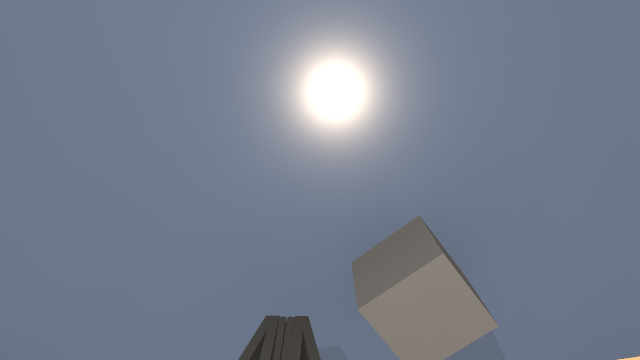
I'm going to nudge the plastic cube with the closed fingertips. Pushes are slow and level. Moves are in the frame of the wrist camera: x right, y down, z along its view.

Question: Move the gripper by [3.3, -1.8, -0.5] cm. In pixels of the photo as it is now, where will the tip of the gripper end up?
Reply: [405, 275]

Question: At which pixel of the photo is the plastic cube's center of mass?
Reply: [417, 290]

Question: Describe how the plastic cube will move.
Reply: It slides, and turns clockwise by about 45° (seen from above).

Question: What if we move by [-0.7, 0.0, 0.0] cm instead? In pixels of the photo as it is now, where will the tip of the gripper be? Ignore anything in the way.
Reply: [264, 333]

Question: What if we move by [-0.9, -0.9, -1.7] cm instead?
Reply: [243, 323]
